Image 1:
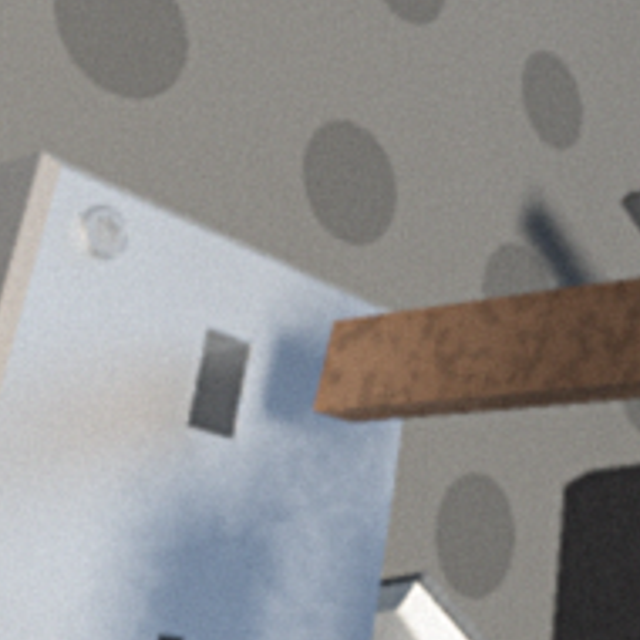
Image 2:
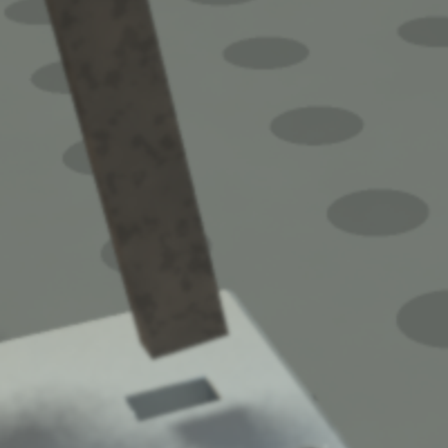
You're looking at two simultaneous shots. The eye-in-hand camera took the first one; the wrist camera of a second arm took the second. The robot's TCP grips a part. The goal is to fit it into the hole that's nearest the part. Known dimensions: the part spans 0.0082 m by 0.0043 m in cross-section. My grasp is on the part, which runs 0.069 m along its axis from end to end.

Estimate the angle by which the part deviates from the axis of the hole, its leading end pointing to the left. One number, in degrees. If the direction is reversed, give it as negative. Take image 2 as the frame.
-6

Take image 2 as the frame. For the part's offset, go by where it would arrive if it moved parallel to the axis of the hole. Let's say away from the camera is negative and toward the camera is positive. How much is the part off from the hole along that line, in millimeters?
+4 mm

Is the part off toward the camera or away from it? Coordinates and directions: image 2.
toward

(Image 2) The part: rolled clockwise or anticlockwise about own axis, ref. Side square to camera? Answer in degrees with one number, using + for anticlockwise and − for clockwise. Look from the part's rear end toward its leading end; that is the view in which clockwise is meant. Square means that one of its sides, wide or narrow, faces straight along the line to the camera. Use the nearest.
11

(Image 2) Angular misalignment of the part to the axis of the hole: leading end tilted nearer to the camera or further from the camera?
nearer

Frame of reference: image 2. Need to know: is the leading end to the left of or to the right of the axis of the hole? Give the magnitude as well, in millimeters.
2 mm right

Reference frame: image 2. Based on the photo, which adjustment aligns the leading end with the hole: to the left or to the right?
left

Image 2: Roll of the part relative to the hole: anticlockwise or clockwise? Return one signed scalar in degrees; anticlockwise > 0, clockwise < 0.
0
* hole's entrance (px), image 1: (221, 383)
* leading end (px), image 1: (342, 371)
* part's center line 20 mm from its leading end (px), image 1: (509, 353)
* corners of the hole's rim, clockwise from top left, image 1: (208, 327), (253, 343), (234, 439), (188, 425)
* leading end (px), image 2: (184, 339)
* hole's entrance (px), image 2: (173, 397)
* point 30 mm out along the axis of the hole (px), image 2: (138, 147)
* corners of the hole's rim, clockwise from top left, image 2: (125, 396), (205, 376), (221, 398), (139, 420)
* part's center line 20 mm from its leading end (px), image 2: (139, 163)
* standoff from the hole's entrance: 10 mm
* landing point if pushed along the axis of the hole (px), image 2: (194, 415)
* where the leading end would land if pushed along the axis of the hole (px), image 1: (261, 386)

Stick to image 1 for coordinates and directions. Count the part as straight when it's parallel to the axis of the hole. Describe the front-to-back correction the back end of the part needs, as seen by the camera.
Leaning away from the camera
